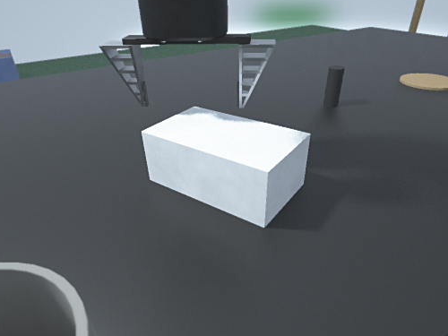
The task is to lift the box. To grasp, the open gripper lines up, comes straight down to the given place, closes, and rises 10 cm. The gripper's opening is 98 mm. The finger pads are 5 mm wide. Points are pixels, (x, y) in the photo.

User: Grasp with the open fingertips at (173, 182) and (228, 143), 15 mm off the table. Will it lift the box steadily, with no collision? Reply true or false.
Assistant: true
